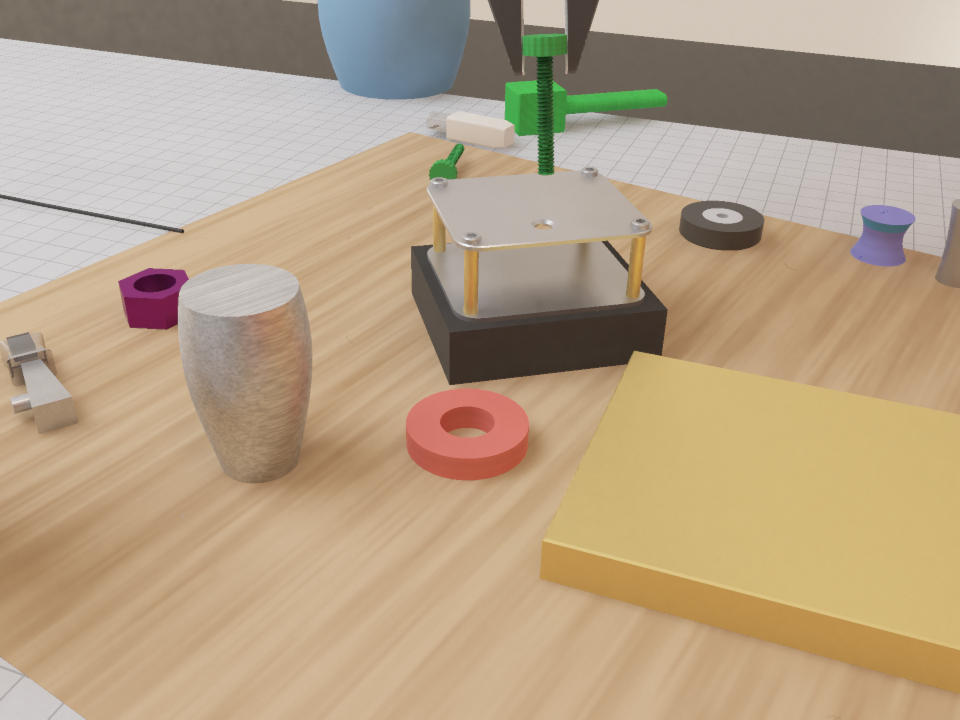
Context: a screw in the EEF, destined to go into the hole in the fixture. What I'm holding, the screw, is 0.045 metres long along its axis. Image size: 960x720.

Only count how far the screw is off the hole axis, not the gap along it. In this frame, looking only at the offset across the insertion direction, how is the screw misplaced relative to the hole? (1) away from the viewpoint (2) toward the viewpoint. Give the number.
2
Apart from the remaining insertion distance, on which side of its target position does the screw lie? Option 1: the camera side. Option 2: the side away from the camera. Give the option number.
1
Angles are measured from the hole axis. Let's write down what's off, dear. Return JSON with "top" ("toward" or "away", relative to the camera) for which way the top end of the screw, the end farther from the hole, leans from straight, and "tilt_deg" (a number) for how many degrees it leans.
{"top": "away", "tilt_deg": 8}
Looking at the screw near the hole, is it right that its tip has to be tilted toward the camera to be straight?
No
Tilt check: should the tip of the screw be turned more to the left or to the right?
left
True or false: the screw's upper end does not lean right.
true
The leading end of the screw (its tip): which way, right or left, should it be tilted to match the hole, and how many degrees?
Left, 4°
